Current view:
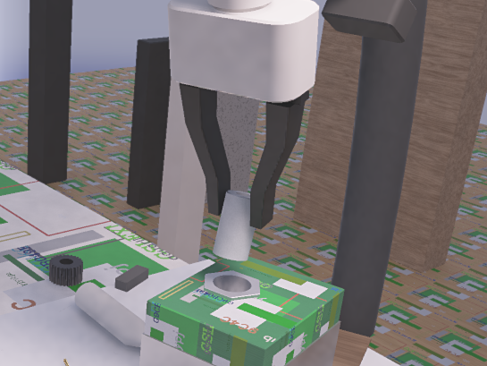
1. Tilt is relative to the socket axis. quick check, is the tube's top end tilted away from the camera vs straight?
yes
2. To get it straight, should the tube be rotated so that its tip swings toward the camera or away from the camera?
Away from the camera
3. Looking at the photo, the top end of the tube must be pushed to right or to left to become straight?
left
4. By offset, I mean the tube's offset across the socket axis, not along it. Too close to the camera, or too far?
Too far.
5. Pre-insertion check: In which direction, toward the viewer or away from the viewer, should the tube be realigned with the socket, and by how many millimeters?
Toward the viewer, 3 mm
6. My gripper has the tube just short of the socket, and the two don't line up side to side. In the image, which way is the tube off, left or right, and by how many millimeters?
Left, 4 mm
